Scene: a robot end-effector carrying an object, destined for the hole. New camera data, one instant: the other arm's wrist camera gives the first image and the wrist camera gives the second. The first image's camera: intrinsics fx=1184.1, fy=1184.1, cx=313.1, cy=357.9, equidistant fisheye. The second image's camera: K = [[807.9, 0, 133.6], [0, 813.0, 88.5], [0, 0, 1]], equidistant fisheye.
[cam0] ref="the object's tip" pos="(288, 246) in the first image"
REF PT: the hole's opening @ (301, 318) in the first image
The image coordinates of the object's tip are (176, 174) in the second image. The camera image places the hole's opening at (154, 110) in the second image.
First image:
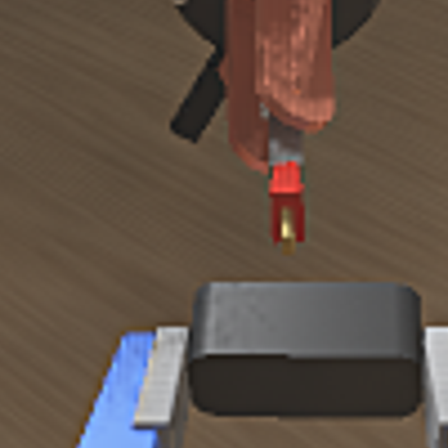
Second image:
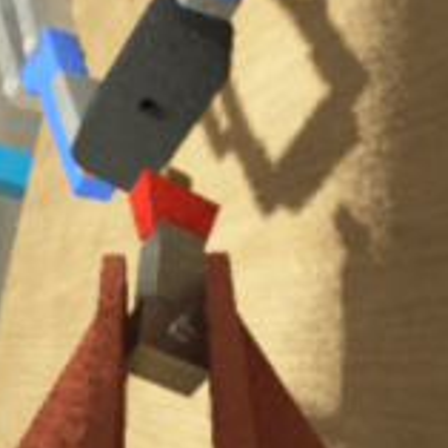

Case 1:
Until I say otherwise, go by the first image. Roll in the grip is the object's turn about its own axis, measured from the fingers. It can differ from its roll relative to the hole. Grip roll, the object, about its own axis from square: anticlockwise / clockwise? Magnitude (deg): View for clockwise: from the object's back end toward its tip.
31° clockwise
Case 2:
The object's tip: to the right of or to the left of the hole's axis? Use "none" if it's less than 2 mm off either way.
Left
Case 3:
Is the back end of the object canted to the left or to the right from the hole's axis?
Left
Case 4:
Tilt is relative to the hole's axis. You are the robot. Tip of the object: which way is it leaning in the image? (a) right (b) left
a
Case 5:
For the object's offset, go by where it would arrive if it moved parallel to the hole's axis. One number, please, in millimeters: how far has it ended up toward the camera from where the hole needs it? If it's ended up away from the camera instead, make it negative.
-5.9 mm
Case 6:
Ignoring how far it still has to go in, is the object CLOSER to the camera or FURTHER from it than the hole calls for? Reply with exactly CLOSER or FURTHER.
FURTHER
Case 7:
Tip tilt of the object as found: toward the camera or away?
As found, the tip is tilted 3° toward the camera.
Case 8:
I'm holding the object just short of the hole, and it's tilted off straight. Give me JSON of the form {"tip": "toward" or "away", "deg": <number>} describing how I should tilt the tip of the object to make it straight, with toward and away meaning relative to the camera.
{"tip": "away", "deg": 3}
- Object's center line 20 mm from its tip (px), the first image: (286, 178)
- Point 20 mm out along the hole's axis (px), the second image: (140, 165)
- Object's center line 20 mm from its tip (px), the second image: (172, 244)
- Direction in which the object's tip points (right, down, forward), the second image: [0.07, -0.46, 0.89]
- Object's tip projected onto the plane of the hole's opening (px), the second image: (187, 111)
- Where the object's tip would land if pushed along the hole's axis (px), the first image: (283, 337)
